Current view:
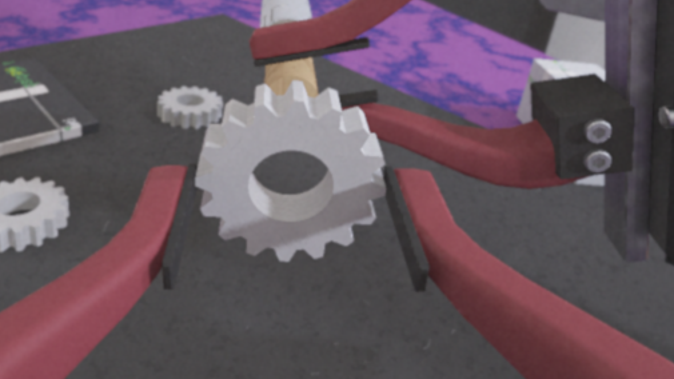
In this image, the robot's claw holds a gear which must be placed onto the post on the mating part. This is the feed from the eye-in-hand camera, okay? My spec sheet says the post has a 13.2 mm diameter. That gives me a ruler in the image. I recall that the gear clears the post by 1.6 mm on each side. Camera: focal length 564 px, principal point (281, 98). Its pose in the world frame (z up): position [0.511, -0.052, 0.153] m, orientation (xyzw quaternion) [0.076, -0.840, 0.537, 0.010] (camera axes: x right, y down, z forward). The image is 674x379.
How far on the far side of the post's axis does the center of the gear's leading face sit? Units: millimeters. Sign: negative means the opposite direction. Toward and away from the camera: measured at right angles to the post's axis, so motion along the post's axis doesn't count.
+3.3
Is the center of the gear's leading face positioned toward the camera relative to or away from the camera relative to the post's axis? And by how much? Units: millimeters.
3.3 mm away
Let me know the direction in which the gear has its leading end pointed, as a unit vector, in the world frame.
[0.13, -0.99, 0.00]
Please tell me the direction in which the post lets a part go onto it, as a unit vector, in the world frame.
[0.12, -0.99, -0.02]
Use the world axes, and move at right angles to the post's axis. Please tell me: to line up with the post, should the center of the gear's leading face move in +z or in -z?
+z
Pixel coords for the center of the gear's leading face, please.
(289, 162)
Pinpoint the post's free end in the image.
(291, 101)
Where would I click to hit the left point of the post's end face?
(264, 102)
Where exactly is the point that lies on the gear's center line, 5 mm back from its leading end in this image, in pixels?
(290, 175)
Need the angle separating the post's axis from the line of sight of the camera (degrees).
24
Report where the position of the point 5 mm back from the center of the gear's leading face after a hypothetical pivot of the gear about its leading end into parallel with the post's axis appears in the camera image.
(290, 174)
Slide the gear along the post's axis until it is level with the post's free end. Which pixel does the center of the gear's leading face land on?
(287, 113)
